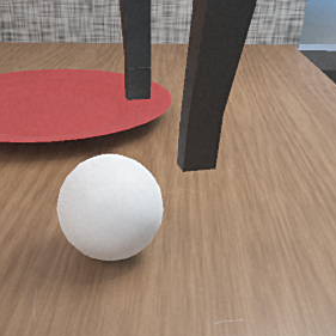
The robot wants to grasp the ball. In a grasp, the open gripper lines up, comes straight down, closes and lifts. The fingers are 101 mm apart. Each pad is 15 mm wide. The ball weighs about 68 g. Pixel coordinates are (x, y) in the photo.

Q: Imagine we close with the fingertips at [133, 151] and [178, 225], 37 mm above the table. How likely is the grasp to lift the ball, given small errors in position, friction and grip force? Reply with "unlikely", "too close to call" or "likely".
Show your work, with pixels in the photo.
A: Way in: clear.
The fingers overlap it by 14 mm from their tips.
They only catch its edge, so the first finger pushes it aside.
Answer: unlikely
